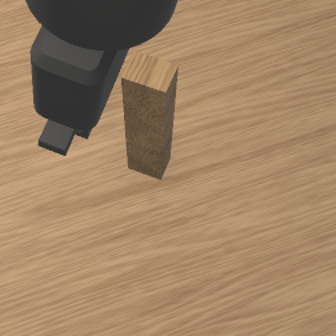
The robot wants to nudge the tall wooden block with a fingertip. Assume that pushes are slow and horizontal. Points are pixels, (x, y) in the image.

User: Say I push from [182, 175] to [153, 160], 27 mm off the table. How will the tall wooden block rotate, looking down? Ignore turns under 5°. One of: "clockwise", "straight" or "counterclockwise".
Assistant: clockwise
